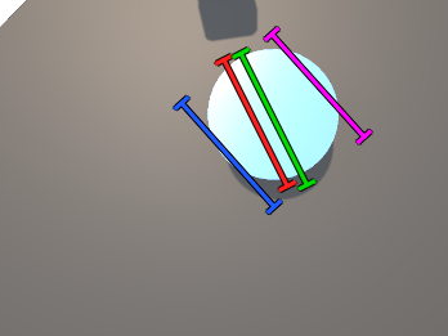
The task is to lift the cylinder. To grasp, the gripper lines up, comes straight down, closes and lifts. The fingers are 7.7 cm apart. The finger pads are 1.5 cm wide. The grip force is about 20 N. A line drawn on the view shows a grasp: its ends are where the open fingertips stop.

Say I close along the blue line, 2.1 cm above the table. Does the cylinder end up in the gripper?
No.
